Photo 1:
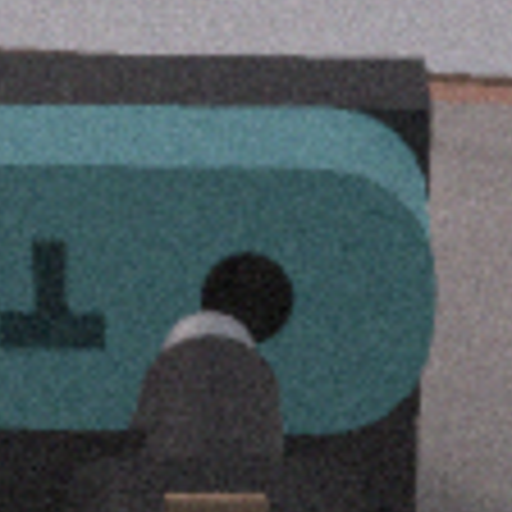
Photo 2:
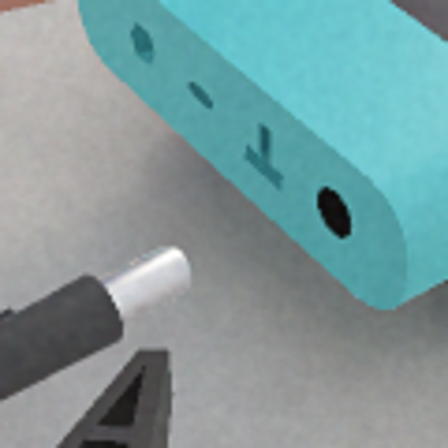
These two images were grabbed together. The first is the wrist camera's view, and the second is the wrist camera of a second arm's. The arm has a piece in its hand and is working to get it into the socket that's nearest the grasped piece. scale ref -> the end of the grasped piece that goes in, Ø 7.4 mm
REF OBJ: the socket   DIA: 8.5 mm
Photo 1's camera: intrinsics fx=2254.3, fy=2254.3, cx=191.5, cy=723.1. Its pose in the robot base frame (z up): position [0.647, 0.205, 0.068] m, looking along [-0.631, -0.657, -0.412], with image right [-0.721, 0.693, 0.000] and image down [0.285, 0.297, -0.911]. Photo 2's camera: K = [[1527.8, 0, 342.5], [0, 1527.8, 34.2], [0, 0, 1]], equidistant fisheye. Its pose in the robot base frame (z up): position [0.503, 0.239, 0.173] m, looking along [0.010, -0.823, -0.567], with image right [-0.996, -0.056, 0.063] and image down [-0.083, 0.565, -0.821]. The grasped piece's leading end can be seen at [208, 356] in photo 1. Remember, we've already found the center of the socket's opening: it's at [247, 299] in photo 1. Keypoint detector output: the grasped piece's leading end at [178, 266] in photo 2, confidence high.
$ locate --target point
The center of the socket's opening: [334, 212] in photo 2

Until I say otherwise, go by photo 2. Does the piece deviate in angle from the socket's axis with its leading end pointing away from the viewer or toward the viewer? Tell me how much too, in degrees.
3° away

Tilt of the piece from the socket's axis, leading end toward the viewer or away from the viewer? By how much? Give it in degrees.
3° away

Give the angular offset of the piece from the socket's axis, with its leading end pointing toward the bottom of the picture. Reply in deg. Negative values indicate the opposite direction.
-3

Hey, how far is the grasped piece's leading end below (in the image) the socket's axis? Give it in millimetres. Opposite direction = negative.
-2.6

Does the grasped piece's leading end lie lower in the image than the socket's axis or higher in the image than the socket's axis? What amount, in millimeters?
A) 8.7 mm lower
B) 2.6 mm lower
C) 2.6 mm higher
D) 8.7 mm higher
C

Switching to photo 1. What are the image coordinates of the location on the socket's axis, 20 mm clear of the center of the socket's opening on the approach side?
[235, 357]

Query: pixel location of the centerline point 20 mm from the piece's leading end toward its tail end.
[210, 429]

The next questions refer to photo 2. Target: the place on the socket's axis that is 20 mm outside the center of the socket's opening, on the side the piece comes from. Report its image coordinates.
[227, 264]

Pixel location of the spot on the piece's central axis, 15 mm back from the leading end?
[94, 312]

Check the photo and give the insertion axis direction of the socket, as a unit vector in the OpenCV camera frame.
[0.78, -0.32, 0.54]

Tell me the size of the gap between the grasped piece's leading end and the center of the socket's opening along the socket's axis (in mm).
27.3

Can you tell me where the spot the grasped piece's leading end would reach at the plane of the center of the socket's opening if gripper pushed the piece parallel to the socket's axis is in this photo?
[328, 196]

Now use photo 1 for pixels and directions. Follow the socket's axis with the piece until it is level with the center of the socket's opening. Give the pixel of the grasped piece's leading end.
[228, 276]
